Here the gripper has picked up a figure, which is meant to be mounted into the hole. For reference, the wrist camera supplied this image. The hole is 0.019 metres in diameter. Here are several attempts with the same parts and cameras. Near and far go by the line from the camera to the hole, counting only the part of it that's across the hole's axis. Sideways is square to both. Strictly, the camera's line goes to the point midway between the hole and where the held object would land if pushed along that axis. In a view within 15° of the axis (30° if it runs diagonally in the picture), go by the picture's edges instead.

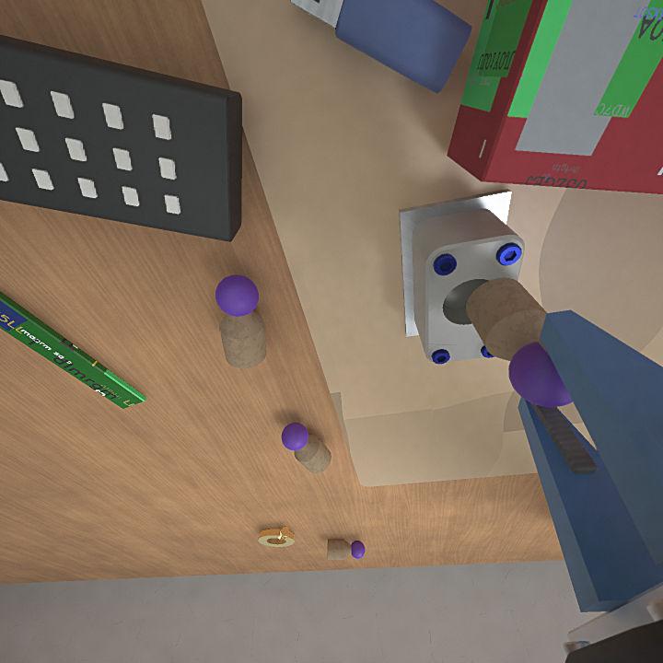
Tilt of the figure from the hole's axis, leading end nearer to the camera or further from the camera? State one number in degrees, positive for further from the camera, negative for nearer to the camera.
0.7
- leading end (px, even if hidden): (493, 301)
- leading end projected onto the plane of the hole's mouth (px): (493, 300)
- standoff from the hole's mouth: 0.3 mm

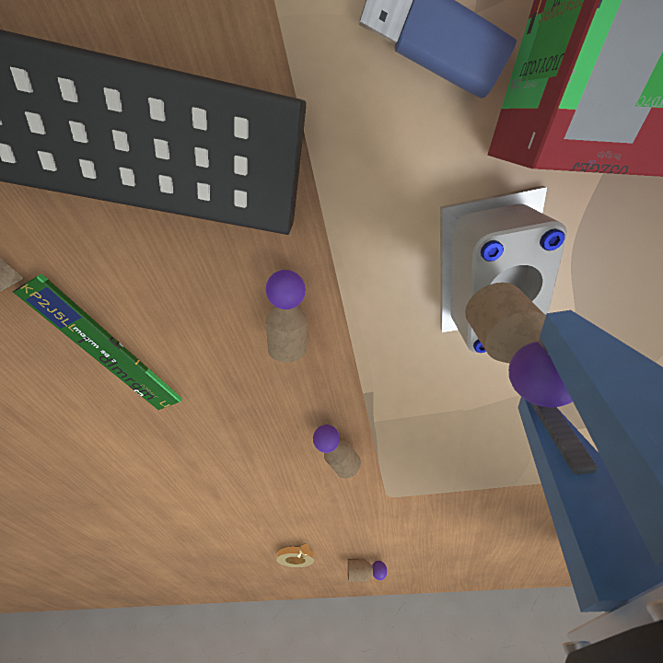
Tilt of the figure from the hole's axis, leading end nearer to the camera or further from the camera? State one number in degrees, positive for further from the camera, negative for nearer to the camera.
0.0
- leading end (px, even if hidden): (492, 306)
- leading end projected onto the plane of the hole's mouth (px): (483, 294)
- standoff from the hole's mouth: 8.4 mm

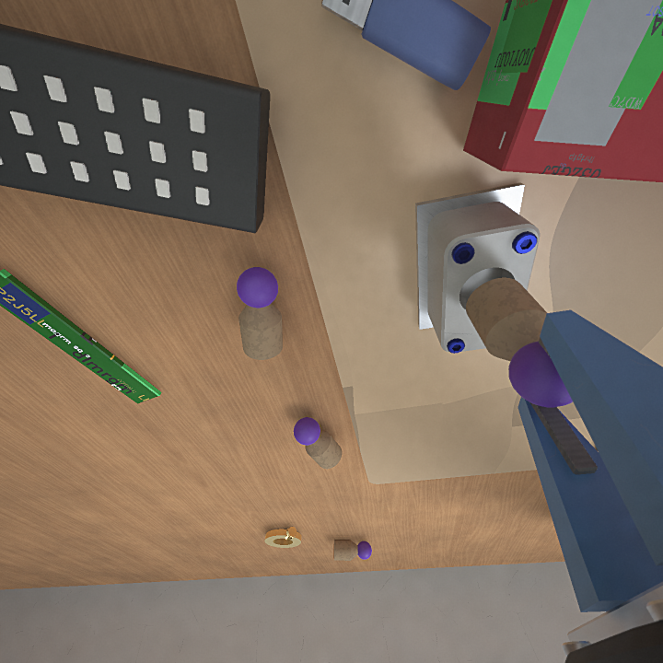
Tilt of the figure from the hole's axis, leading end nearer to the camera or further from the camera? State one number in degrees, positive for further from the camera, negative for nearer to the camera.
0.0
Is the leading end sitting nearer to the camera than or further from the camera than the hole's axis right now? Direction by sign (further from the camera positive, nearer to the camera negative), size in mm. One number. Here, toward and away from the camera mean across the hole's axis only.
0.0
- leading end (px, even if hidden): (493, 301)
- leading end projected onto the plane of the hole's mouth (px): (486, 291)
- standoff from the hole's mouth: 6.2 mm

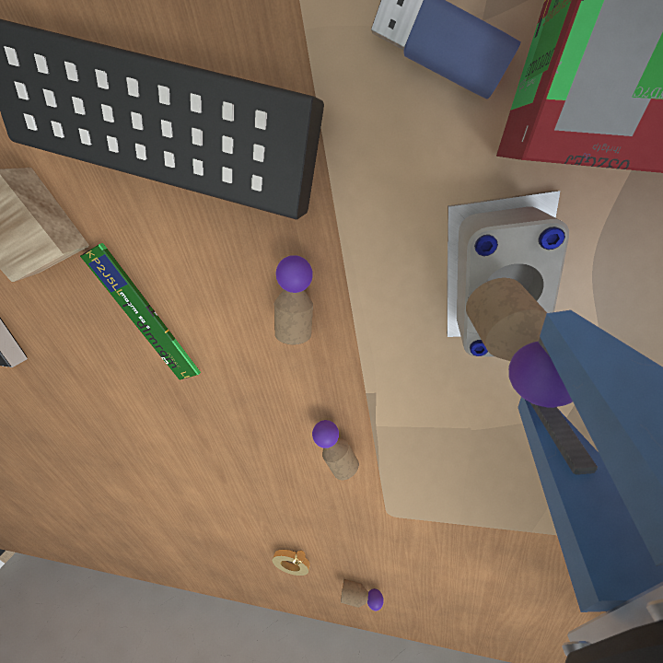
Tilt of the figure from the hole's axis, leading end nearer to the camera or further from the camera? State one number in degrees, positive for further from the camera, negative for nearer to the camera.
-13.7
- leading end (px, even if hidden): (493, 301)
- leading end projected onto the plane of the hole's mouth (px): (489, 293)
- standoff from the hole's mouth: 6.7 mm

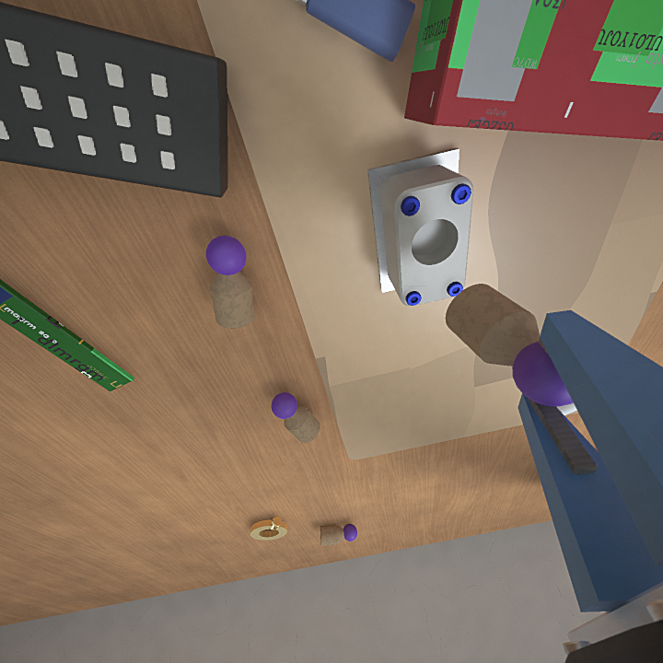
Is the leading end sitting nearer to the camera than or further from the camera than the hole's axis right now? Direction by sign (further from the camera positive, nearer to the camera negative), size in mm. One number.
8.7
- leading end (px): (469, 308)
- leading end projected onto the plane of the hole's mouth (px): (435, 266)
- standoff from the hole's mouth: 32.0 mm

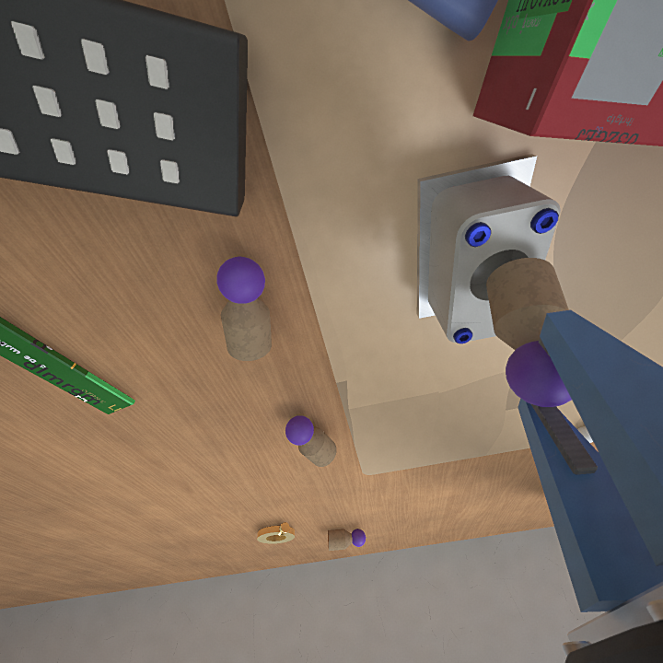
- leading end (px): (518, 279)
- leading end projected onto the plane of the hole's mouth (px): (513, 274)
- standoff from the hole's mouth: 3.1 mm
